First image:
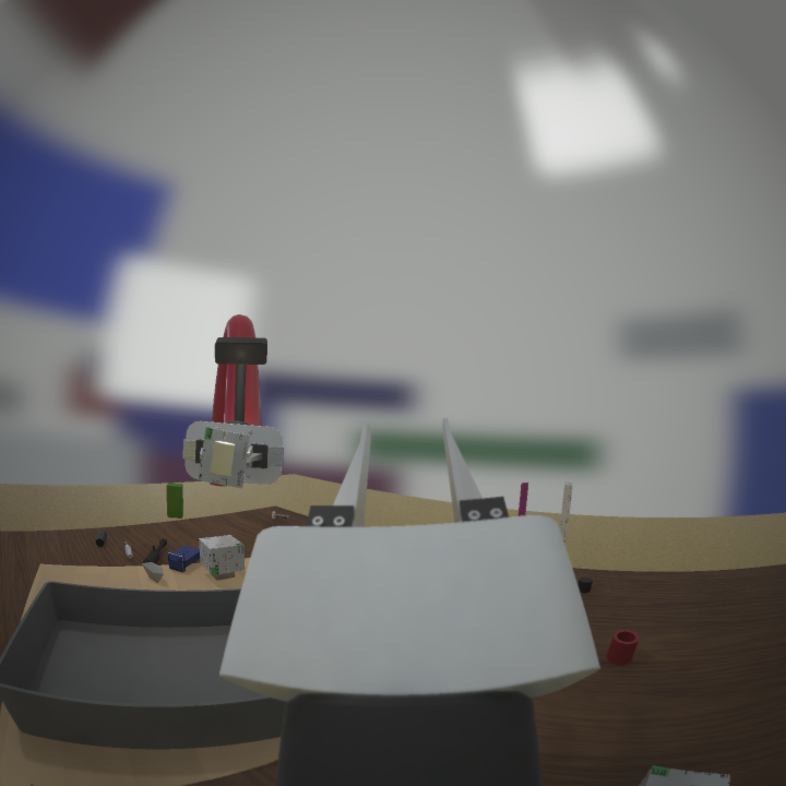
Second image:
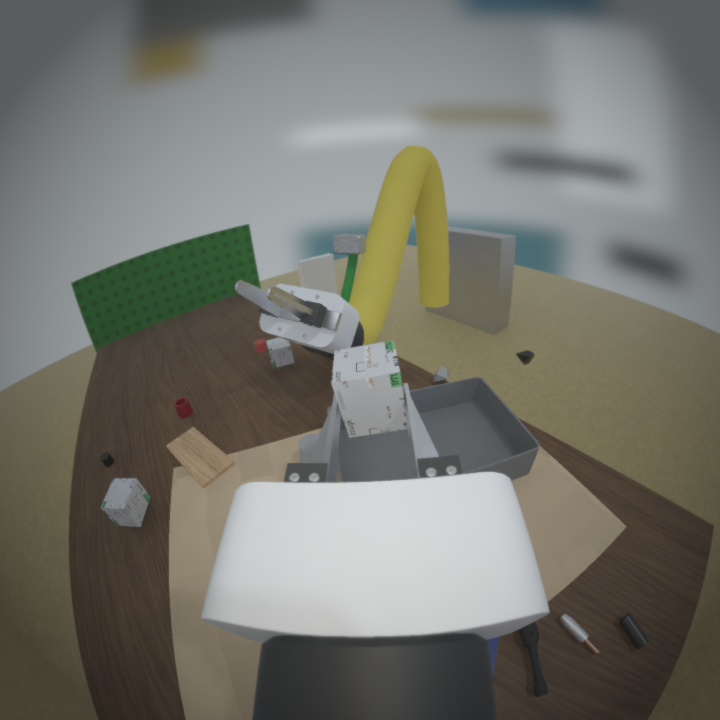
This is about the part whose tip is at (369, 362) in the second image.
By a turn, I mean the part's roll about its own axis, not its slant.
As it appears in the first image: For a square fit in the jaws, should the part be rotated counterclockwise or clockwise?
counterclockwise
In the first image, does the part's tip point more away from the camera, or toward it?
toward
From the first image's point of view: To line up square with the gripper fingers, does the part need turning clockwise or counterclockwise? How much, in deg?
counterclockwise, 6°
